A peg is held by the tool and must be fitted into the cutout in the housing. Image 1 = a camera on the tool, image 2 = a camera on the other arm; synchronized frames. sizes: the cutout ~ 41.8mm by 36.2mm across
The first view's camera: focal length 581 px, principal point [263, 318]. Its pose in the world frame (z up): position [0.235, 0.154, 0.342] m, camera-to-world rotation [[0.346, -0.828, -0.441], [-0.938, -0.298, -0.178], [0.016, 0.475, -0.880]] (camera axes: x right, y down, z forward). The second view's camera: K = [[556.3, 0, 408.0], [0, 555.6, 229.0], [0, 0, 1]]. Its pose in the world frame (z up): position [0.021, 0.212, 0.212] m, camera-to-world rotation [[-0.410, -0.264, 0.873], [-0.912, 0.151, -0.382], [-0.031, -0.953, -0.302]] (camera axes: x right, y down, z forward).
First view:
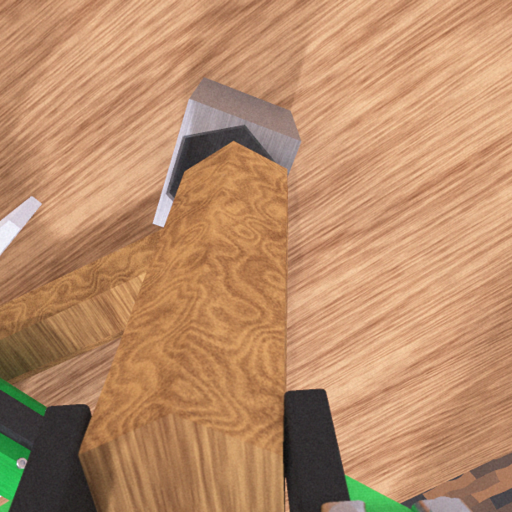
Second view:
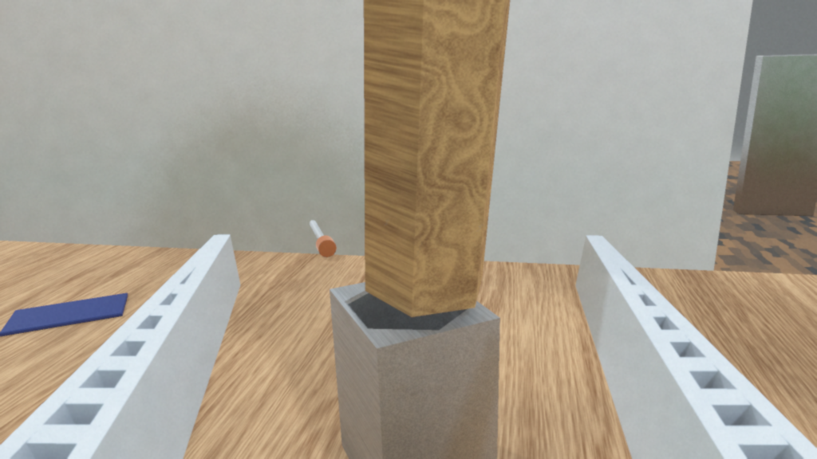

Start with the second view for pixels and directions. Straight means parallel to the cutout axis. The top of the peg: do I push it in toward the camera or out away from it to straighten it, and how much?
Out away from the camera, 8 degrees

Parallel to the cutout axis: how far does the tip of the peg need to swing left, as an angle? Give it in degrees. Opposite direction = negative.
-3

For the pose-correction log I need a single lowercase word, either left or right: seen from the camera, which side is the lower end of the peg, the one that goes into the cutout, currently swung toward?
left

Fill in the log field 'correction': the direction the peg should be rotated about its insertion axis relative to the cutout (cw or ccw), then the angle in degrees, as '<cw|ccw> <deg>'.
cw 22

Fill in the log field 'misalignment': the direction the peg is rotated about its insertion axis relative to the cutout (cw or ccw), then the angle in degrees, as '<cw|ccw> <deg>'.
ccw 22

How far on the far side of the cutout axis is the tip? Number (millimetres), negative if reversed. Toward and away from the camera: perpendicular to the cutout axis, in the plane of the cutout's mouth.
+1.0

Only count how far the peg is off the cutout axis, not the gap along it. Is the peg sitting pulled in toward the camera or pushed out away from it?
Pushed out away from the camera, 1.0 mm.
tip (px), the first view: [237, 197]
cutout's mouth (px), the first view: [224, 183]
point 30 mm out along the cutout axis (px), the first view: [220, 209]
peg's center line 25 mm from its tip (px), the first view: [231, 230]
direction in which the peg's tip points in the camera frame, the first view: [0.04, -0.59, 0.80]
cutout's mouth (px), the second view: [408, 302]
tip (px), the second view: [425, 282]
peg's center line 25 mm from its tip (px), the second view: [428, 214]
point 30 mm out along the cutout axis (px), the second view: [406, 216]
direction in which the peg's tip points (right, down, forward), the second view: [-0.03, 0.90, 0.43]
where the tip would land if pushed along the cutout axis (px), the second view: [425, 300]
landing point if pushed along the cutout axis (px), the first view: [238, 192]

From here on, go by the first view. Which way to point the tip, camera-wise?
Away from the camera.

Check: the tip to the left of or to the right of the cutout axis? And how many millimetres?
right, 5.2 mm

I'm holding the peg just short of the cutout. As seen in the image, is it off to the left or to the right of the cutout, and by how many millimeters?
To the right, 5.2 mm
